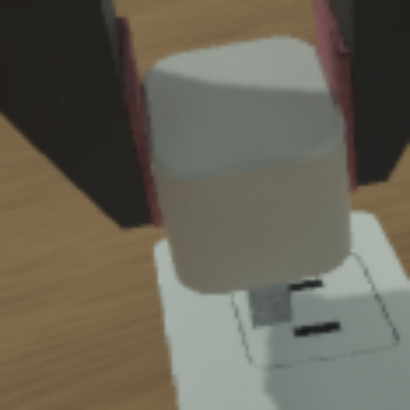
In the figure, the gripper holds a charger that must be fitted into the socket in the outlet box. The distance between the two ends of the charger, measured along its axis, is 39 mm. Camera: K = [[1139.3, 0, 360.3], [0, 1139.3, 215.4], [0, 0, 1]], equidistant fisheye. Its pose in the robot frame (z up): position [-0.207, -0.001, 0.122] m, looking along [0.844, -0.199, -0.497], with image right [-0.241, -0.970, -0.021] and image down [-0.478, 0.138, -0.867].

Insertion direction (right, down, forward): [0.02, 0.87, 0.50]
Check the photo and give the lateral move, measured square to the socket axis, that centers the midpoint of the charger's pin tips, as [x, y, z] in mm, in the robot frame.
[0.2, -6.8, 0.0]
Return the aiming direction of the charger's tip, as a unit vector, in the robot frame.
[0.24, -0.08, -0.97]
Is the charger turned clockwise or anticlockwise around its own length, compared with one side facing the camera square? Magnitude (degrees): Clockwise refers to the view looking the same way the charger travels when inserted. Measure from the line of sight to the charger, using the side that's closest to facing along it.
3° anticlockwise
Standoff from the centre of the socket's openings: 4.0 mm
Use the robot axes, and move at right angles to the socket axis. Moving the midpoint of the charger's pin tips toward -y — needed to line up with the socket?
Yes
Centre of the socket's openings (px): [308, 307]
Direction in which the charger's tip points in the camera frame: [0.04, 0.71, 0.70]
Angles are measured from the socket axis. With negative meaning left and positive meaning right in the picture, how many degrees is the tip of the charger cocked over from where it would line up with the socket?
2°
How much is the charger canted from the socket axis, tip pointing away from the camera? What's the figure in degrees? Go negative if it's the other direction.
14
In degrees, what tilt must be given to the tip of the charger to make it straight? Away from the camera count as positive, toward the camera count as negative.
-14°
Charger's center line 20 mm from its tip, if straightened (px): [257, 180]
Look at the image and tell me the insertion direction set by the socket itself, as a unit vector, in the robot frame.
[0.00, 0.00, -1.00]
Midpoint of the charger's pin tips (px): [265, 293]
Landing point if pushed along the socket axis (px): [267, 314]
